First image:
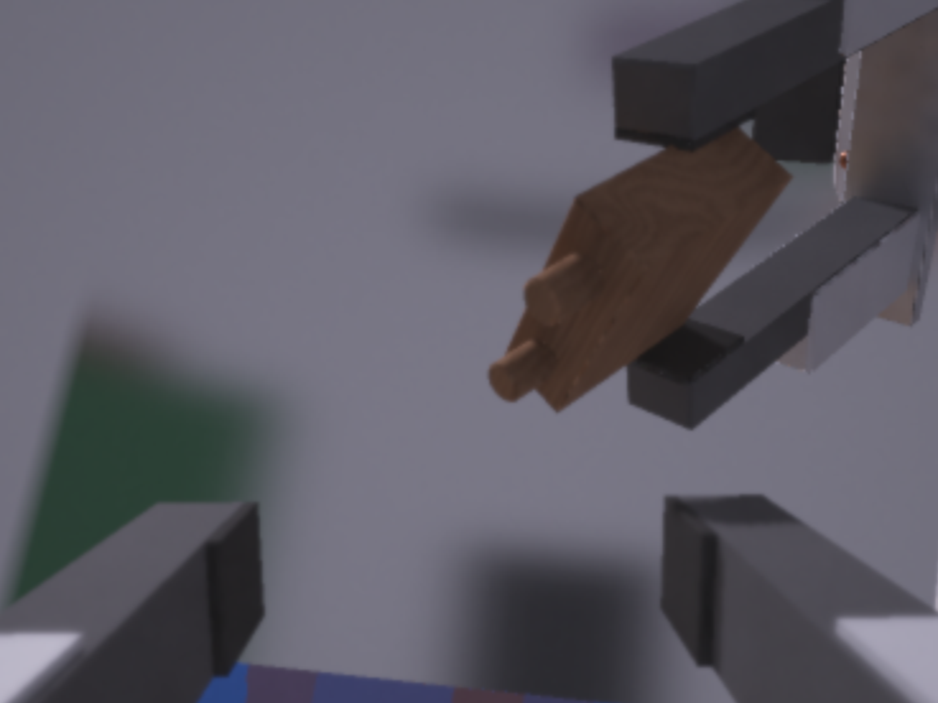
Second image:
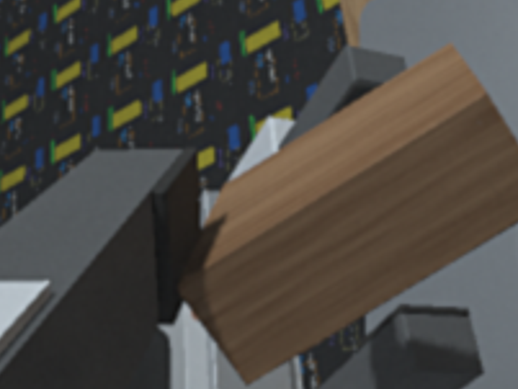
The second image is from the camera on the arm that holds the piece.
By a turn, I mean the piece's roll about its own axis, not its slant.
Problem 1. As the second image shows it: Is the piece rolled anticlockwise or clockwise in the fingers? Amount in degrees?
32° anticlockwise
